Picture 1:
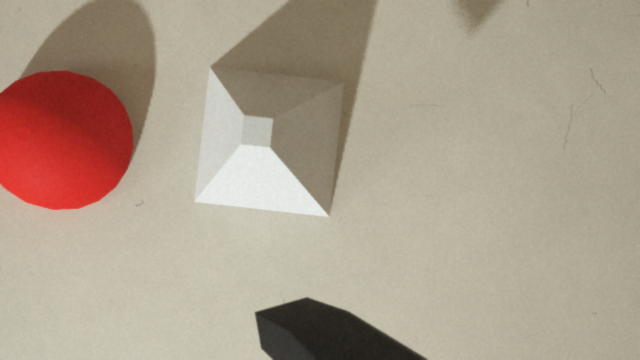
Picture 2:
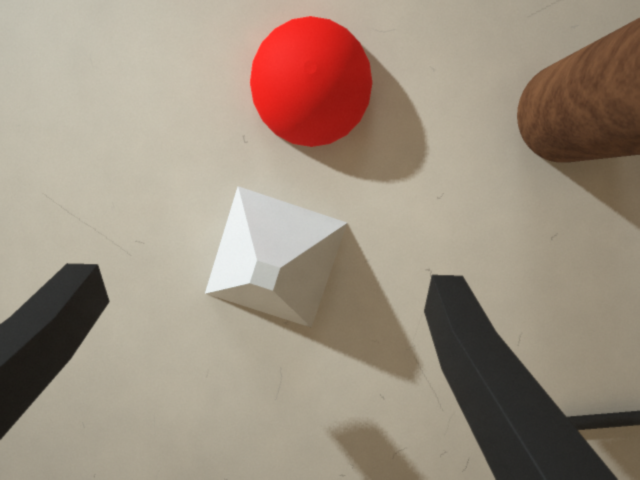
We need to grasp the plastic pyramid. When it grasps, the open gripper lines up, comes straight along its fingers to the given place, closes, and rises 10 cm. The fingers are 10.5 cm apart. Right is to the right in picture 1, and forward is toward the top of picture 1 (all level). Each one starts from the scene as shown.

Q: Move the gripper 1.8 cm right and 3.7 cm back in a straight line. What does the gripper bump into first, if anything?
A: Nothing

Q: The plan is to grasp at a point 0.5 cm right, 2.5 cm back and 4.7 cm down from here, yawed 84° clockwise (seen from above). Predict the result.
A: It slips out as the fingers close.

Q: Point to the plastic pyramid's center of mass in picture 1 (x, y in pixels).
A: (266, 139)

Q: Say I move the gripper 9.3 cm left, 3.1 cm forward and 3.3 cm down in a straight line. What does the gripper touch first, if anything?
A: The cylinder
